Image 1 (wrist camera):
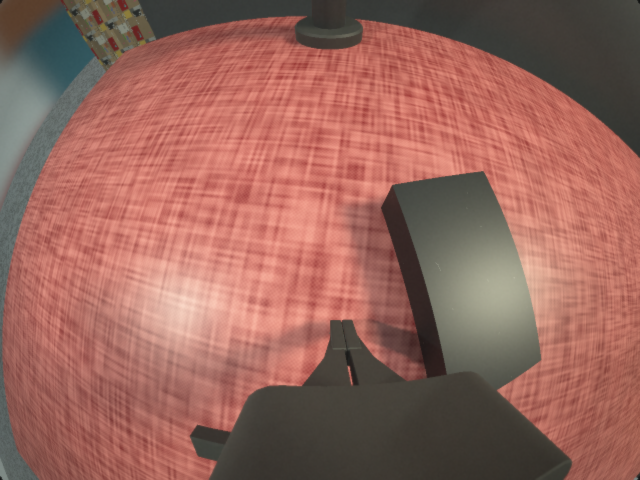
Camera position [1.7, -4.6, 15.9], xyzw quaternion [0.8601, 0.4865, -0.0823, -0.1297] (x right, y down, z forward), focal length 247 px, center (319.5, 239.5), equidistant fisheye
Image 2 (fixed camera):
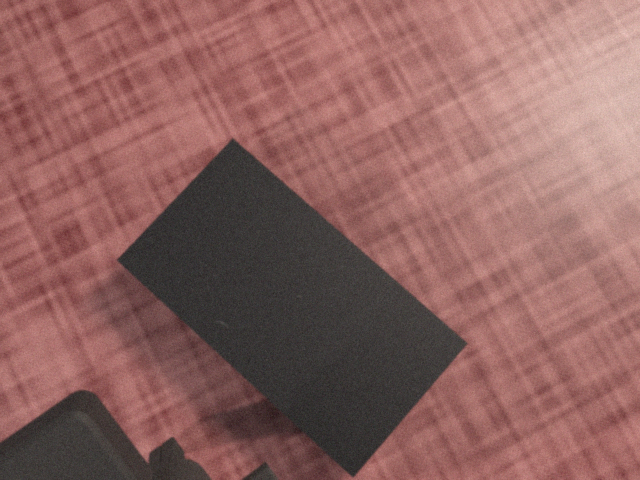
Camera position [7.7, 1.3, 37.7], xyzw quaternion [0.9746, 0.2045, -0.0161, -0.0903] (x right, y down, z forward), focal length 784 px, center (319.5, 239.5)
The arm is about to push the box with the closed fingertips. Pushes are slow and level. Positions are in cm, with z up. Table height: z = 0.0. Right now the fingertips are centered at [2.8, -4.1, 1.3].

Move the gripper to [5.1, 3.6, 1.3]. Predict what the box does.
It slides along with almost no turn.
